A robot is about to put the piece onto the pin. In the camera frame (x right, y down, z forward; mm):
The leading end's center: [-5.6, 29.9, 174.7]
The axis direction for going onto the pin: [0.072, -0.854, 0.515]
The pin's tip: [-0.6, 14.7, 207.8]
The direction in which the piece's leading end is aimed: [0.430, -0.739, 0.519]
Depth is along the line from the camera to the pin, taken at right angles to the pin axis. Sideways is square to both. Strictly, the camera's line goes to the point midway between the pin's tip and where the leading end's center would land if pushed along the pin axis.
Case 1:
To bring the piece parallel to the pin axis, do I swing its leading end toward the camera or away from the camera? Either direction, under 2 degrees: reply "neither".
Toward

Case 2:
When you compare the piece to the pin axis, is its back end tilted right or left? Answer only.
Left

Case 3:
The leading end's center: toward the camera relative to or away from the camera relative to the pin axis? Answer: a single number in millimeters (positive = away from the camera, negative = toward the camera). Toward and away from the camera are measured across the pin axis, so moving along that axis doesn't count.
-20.3

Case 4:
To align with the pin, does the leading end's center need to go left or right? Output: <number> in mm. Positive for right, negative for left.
3.8
